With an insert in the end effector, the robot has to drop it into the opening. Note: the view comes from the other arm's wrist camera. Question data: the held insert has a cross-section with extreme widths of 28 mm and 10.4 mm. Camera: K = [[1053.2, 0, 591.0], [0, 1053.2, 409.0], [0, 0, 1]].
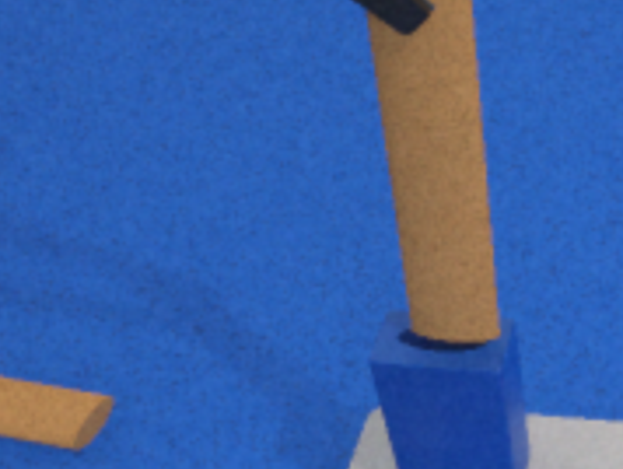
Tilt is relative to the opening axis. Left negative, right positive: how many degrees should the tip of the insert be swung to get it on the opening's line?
2.9°
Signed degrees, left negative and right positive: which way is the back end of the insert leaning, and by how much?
+2.9°
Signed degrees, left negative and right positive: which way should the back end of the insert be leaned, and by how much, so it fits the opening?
-2.9°
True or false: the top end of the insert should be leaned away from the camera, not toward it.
False
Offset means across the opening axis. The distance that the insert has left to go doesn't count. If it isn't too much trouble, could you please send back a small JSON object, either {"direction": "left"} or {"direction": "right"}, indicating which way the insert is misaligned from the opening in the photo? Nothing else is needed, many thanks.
{"direction": "right"}
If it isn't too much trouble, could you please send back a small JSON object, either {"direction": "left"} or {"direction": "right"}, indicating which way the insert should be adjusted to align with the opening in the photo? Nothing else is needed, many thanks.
{"direction": "left"}
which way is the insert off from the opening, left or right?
right
